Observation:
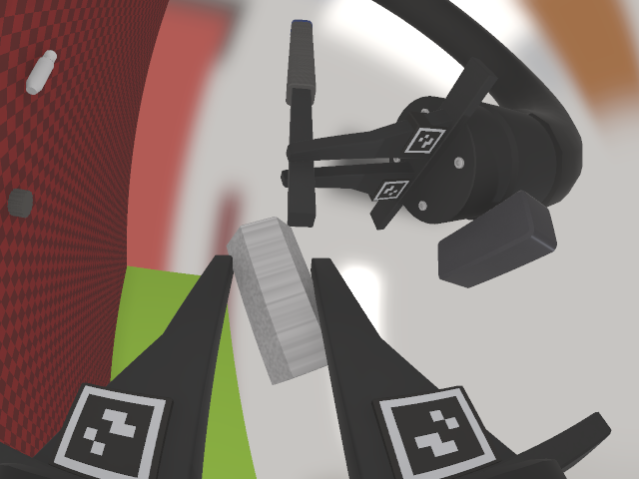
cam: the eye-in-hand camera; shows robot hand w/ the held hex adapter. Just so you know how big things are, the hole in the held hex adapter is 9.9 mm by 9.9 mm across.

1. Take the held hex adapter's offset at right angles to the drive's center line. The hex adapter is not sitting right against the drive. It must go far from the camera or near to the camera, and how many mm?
Far from the camera, by 13.7 mm.
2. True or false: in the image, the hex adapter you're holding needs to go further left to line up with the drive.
False
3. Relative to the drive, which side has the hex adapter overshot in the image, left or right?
Left
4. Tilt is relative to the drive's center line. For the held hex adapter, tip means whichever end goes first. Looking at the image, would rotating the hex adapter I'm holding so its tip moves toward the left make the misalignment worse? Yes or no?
Yes
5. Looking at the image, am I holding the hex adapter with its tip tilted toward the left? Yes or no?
Yes
